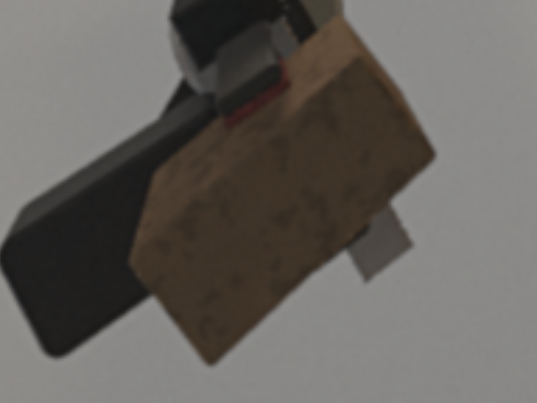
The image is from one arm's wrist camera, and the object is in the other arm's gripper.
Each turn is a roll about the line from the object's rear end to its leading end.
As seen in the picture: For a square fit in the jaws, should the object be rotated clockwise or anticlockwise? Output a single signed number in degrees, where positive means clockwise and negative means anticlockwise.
+8

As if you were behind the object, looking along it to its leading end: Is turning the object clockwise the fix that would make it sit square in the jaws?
No

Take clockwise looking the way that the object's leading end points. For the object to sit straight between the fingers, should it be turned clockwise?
No

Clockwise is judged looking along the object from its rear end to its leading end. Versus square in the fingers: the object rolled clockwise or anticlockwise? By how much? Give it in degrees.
8° clockwise
